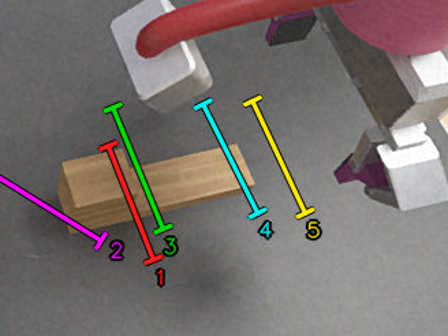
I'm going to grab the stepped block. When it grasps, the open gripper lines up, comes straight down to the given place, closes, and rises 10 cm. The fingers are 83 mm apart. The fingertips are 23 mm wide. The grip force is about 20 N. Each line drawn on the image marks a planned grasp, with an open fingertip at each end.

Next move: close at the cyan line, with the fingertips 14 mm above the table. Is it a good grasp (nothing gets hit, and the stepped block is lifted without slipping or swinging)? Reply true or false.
false
